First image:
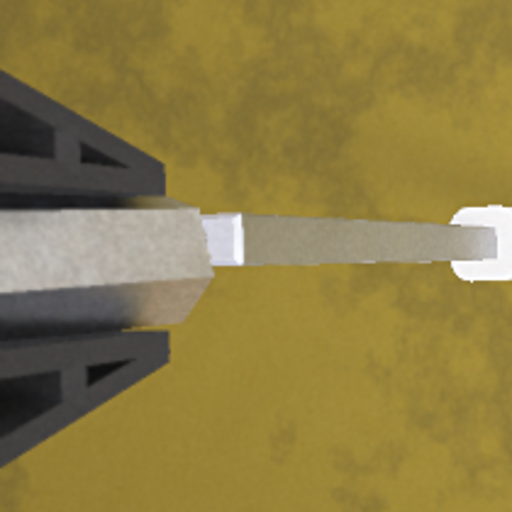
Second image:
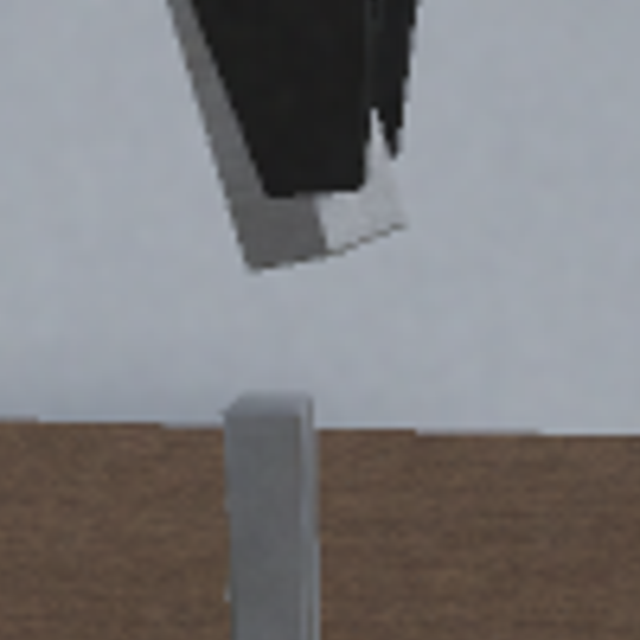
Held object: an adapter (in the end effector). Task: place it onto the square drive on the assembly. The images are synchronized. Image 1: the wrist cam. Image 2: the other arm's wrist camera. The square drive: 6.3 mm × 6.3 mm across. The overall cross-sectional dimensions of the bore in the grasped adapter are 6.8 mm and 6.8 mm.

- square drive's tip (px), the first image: (215, 239)
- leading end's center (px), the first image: (171, 256)
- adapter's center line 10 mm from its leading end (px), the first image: (72, 261)
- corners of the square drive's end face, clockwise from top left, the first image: (195, 218), (233, 217), (235, 261), (196, 262)
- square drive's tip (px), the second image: (268, 399)
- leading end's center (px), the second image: (325, 243)
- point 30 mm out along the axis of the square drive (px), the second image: (256, 12)
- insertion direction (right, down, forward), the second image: [0.04, 0.98, 0.22]
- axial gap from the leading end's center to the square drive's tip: 12.6 mm
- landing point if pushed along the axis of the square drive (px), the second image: (329, 405)
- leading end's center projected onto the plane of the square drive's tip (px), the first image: (253, 255)
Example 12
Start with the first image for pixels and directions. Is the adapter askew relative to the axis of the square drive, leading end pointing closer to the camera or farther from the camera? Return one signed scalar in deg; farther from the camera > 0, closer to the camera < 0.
-14.2
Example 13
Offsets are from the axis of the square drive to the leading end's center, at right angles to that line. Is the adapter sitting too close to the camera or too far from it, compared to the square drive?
Too close
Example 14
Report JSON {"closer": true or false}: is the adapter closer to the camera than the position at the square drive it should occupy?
{"closer": true}
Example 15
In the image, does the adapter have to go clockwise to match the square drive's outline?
No.
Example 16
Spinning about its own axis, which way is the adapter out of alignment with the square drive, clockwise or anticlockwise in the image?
It's out clockwise.
